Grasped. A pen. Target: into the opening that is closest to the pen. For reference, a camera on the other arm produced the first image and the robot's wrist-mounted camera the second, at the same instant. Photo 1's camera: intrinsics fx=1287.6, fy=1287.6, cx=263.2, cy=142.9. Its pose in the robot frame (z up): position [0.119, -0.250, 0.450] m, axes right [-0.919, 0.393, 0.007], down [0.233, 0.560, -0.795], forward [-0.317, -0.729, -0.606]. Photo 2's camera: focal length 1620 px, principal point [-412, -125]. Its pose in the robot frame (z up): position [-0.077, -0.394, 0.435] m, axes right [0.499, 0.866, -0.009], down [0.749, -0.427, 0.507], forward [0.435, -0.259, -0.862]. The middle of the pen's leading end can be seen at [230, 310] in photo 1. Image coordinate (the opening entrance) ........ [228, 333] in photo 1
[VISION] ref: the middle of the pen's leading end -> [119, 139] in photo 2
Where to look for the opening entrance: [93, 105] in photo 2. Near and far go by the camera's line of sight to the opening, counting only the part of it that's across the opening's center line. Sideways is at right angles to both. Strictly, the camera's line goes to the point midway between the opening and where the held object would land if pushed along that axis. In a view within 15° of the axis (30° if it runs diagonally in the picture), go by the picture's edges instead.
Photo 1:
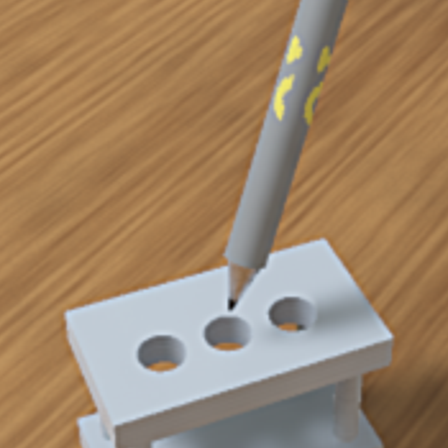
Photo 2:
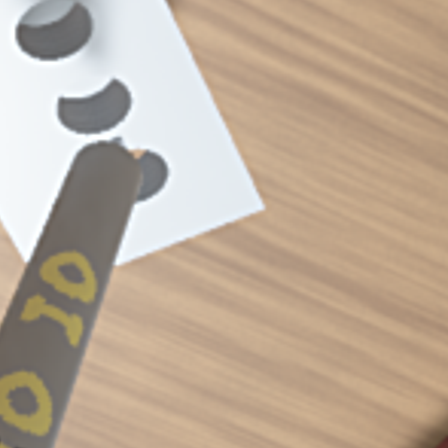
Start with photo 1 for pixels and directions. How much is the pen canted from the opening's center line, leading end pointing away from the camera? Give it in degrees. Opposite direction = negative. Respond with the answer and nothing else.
-24
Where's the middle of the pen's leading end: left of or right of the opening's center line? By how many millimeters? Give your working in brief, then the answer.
Leading end at [230, 310], opening at [228, 333]
Gap along the axis ≈ 6.9 mm
Pushed straight in, it lands at [230, 337]
Its miss has a component of 2.2 px right
Scale that way ≈ 5.52 px/mm
Offset = 2.2 / 5.52 = 0.4 mm
Answer: 0.4 mm right
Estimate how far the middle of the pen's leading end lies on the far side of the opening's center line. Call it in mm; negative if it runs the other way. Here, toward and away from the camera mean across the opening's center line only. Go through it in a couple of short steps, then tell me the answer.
Photo 1: leading end at [230, 310], opening at [228, 333]
Photo 2: leading end at [119, 139], opening at [93, 105]
Let g be the gap along the axis, d the offset away from photo 1's camera, and s the offset to the right in photo 1
s ≈ 0.4 mm
In photo 1 it looks 4.0 mm out along the axis: 0.7 g + 0.72 d = 4.0
In photo 2 it looks 1.2 mm across the axis (right is positive): -0.95 d + 0.3 s = 1.2
Solving: g = 6.9 mm, d = -1.1 mm
Answer: -1.1
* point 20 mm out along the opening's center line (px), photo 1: [227, 251]
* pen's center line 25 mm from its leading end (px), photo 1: [269, 179]
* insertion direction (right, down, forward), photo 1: [-0.01, 0.80, 0.61]
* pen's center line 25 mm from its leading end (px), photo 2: [83, 233]
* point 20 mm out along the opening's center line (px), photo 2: [141, 220]
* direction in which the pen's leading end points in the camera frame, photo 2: [0.43, -0.25, 0.87]
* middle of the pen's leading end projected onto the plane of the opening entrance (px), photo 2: [103, 101]
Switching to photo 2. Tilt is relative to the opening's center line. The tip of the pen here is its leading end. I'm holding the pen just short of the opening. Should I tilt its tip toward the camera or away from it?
Toward the camera.
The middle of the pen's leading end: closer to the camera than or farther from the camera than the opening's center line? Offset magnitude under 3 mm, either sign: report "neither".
neither
